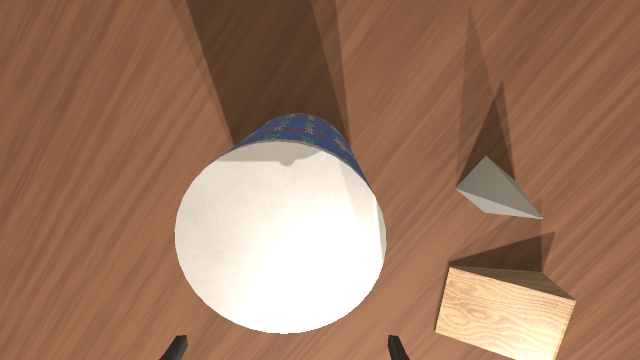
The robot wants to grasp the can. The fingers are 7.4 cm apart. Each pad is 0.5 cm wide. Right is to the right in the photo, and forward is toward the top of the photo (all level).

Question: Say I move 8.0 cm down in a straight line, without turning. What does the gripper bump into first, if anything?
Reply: The can
